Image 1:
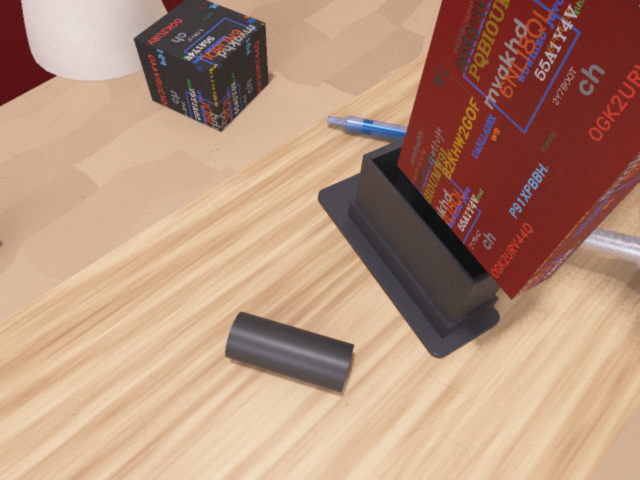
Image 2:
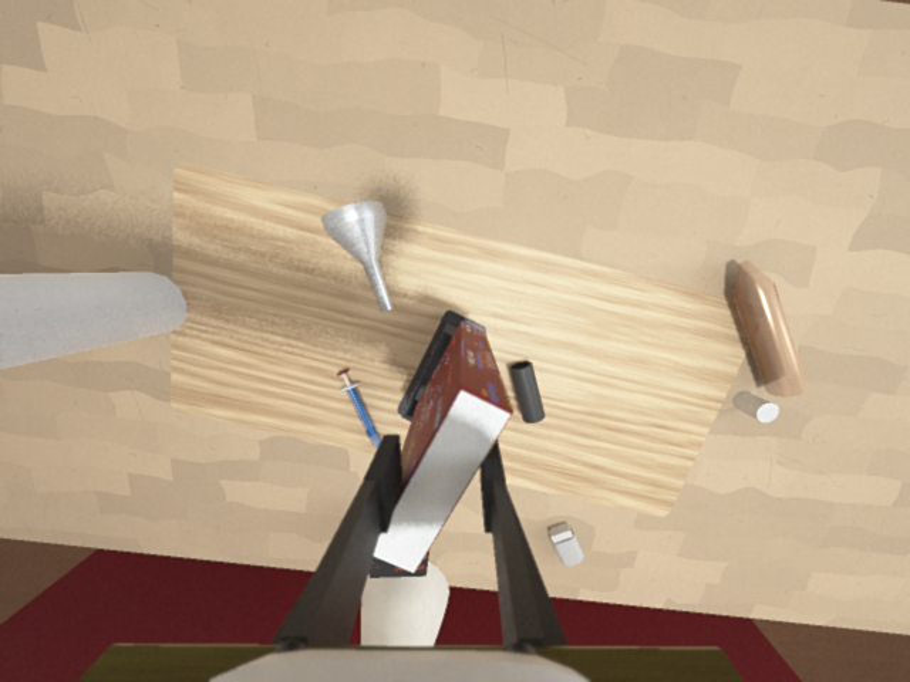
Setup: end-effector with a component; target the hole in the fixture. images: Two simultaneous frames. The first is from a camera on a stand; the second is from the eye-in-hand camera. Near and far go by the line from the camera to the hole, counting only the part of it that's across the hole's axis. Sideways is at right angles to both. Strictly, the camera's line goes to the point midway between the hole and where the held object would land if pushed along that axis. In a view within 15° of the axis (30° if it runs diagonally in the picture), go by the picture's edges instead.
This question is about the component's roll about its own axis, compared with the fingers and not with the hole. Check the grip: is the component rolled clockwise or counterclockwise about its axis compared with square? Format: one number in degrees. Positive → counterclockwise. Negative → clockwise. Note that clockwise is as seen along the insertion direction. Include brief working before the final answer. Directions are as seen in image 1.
Across its tip, its midline runs from (415, 160) to (528, 289)
Square in the fingers, that would run from (389, 180) to (553, 261)
So it's rolled about 28° clockwise
Final answer: -28
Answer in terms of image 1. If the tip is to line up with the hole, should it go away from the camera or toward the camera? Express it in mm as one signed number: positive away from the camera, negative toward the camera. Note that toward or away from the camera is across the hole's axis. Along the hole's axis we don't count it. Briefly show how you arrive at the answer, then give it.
Image 1: tip at (467, 219), hole at (437, 202)
Image 2: tip at (450, 369), hole at (437, 383)
Let g be the gap along the axis, d the offset away from image 1's camera, and s the offset to the right in image 1
s ≈ 13.9 mm
In image 1 it looks -2.1 mm out along the axis: 0.66 g + 0.75 d - 0.04 s = -2.1
In image 2 it looks 7.2 mm across the axis (right is positive): -0.95 d - 0.31 s = 7.2
Solving: g = 11.4 mm, d = -12.1 mm
Final answer: 12.1
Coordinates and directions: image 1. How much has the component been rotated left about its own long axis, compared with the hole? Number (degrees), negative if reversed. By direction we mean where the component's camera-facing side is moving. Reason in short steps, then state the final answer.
Across its tip, its midline runs from (415, 160) to (528, 289)
Matched to the hole, that would run from (414, 160) to (529, 288)
So it's rolled about 1° left
Final answer: 1
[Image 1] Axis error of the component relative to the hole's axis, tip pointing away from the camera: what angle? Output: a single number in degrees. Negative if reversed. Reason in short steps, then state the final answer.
If it were straight, the component would be seen about 41° from end-on
It's seen about 40° from end-on
Its tail end leans 41 - 40 = 1° toward the camera, so its tip points away from the camera
Final answer: 1
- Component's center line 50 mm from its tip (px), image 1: (515, 127)
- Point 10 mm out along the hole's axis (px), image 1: (443, 188)
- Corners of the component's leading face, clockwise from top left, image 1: (399, 167), (431, 153), (545, 279), (510, 299)
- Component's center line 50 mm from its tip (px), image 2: (447, 397)
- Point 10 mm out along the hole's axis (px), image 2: (436, 388)
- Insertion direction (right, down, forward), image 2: [0.02, -0.24, 0.97]
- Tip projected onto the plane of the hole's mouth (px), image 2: (450, 365)
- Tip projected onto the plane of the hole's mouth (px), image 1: (459, 235)
